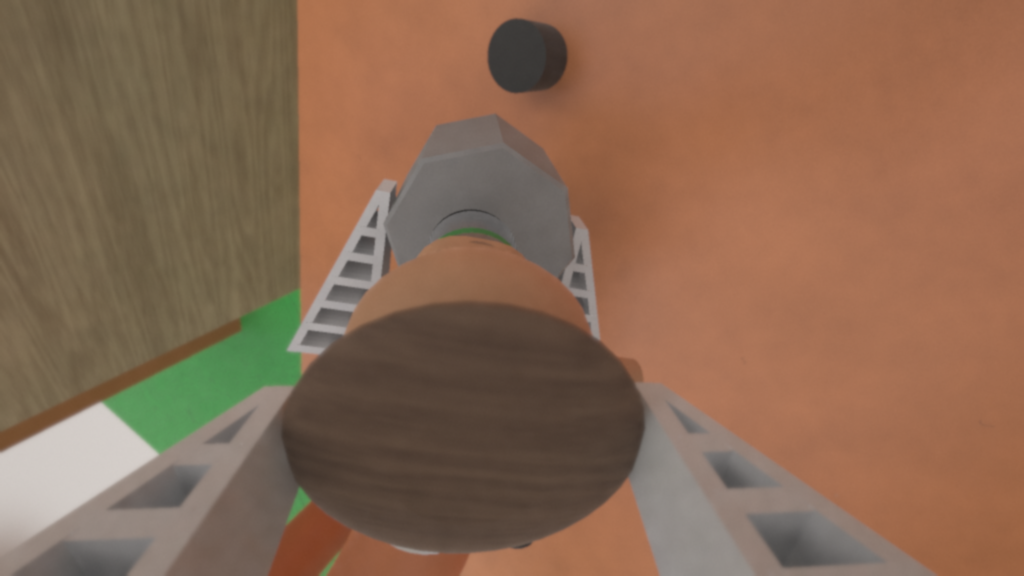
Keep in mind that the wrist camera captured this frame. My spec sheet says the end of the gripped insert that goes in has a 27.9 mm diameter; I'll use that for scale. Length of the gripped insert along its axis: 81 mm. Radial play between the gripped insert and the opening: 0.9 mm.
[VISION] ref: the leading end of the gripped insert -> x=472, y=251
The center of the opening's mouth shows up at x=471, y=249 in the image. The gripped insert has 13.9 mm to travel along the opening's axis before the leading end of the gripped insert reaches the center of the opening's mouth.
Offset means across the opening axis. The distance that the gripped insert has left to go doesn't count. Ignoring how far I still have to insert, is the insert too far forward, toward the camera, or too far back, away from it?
It's too far forward.

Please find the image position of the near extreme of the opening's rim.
x=472, y=209

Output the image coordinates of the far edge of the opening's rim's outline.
x=471, y=285

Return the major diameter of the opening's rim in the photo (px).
84 px

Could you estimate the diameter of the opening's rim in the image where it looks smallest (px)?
76 px

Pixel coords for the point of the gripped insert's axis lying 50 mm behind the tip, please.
x=471, y=351

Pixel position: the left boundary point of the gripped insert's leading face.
x=430, y=250

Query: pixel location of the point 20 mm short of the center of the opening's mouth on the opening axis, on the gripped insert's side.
x=471, y=276

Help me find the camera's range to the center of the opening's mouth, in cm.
15.1 cm

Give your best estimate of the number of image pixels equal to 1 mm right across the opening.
2.9

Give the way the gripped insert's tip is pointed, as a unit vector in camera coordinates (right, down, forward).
[-0.07, -0.51, 0.86]

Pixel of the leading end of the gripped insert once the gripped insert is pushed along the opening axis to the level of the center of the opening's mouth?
x=472, y=234

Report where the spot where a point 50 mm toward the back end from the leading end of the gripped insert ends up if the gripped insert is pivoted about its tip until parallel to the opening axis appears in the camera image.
x=471, y=351
